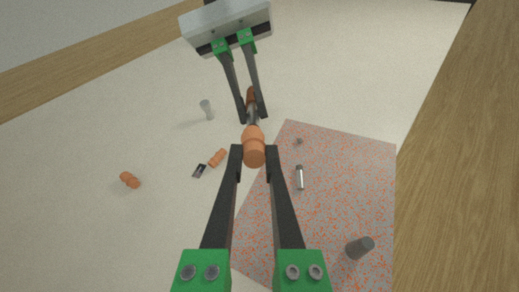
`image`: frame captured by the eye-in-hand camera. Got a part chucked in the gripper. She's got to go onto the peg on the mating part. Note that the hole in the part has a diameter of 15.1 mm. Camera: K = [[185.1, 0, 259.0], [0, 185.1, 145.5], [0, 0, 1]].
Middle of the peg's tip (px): [253, 129]
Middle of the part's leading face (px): [252, 134]
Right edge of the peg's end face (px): [260, 130]
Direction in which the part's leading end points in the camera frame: [-0.07, -0.48, 0.88]
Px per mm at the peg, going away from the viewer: 0.8
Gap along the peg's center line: 13.2 mm
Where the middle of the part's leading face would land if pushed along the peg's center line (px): [252, 128]
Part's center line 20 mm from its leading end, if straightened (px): [252, 145]
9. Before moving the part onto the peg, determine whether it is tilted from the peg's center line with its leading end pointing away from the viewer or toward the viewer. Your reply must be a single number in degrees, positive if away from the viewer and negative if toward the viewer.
+5
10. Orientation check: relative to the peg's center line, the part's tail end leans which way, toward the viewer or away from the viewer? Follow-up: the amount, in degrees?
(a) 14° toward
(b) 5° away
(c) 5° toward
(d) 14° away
c
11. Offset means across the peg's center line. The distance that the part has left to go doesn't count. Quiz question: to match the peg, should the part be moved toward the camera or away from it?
Away from it
